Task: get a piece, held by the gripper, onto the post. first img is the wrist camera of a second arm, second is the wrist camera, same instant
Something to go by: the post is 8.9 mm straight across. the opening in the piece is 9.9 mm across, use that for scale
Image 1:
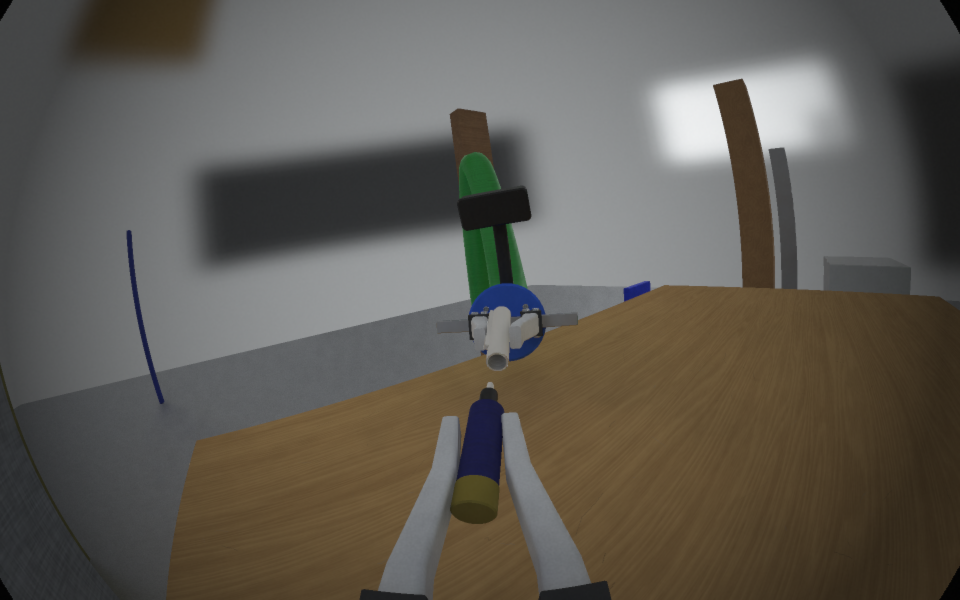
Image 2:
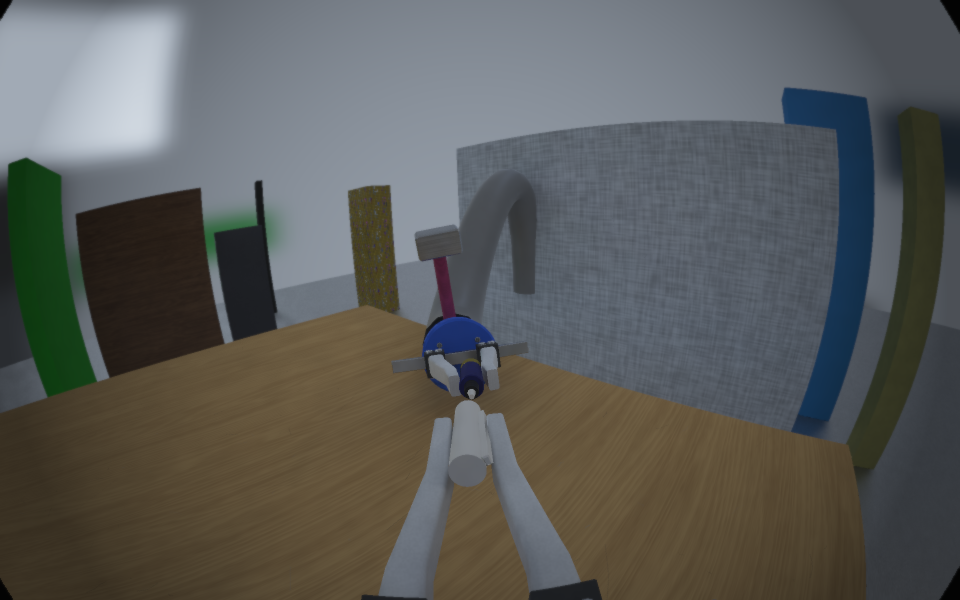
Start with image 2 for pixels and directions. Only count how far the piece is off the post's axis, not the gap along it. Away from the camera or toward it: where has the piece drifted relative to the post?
Away from it
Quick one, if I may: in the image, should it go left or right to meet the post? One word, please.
right
